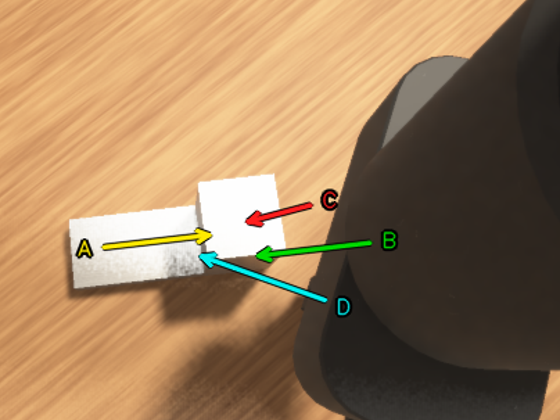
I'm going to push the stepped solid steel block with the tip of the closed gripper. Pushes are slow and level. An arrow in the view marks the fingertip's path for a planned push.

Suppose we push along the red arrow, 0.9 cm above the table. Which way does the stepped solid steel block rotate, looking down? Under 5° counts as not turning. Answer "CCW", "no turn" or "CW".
no turn
